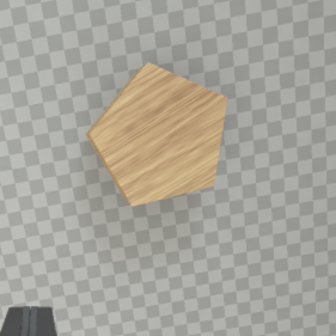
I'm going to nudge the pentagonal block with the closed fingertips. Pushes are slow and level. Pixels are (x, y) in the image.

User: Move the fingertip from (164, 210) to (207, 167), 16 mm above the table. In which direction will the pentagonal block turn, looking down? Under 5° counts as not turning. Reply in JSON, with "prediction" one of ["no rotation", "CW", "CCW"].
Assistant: {"prediction": "CCW"}
